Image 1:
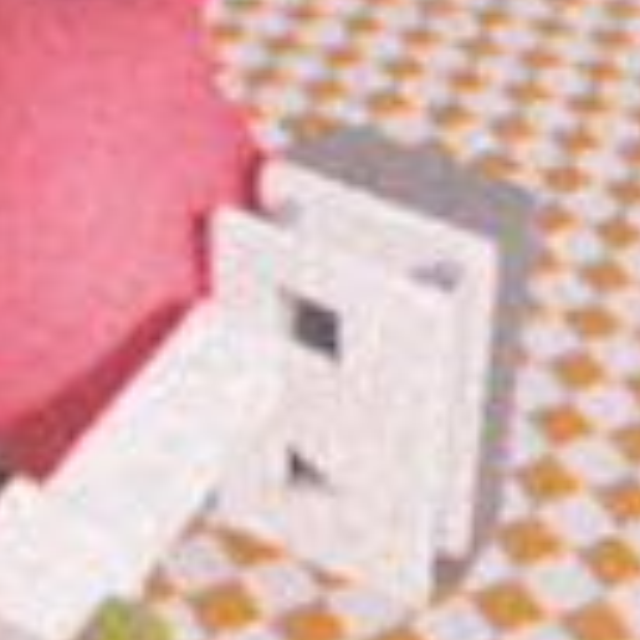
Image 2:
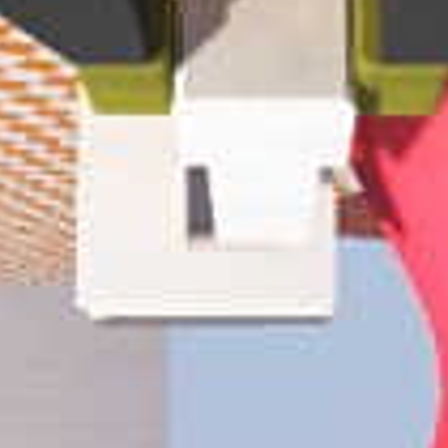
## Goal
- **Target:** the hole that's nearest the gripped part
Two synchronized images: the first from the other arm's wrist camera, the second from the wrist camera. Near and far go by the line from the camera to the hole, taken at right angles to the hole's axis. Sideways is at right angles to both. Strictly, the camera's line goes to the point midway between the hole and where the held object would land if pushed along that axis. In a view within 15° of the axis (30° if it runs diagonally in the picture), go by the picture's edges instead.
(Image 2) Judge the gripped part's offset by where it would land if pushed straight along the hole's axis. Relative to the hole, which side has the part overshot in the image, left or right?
Right

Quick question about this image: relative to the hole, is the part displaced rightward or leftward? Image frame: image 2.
It's displaced rightward.

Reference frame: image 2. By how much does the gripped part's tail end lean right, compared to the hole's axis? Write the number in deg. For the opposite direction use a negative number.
0

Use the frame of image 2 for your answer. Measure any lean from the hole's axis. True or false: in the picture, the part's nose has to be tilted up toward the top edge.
True

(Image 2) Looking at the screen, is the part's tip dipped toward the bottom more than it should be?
Yes

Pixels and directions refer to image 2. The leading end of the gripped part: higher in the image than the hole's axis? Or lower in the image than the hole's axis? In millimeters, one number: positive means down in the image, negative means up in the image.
1
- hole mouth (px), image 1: (302, 329)
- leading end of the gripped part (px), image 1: (245, 346)
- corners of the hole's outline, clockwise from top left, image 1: (263, 279), (342, 311), (340, 379), (263, 346)
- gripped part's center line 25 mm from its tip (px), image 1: (155, 458)
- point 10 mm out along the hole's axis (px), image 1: (268, 366)
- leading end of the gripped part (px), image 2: (263, 199)
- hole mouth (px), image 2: (231, 206)
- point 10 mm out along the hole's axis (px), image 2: (229, 194)
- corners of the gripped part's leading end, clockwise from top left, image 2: (218, 157), (308, 157), (309, 243), (217, 243)
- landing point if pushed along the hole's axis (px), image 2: (263, 210)
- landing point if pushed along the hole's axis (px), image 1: (274, 315)
